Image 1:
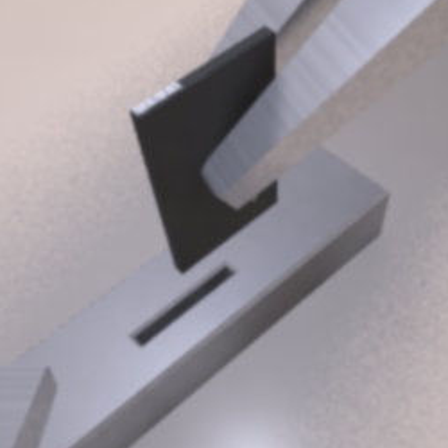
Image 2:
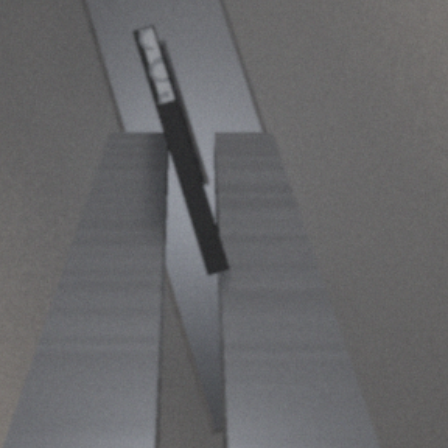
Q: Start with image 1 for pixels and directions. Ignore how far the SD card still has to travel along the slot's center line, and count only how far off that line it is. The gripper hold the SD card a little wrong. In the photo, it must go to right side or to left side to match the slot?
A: Left side

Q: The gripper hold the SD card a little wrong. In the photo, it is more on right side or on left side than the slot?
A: Right side

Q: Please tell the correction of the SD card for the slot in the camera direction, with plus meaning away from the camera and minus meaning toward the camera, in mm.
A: -5 mm

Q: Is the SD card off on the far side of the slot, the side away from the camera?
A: Yes

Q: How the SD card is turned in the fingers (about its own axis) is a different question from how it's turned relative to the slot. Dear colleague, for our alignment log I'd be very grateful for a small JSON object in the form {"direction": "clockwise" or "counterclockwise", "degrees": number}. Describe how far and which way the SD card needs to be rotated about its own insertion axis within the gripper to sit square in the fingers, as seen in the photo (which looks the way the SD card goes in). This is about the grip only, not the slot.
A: {"direction": "clockwise", "degrees": 17}

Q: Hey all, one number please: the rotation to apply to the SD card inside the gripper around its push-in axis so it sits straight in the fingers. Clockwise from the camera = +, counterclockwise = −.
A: 17°
